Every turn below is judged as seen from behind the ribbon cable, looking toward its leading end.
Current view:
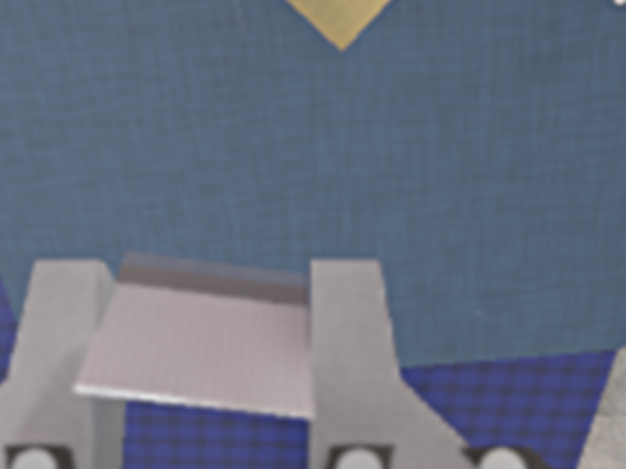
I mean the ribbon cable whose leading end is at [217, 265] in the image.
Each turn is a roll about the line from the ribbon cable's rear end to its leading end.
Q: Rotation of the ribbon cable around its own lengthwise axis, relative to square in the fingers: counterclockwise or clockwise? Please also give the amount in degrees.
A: 8.7° clockwise

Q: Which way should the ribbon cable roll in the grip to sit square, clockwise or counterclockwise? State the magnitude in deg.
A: 8.7° counterclockwise

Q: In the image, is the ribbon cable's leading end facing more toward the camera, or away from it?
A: Away
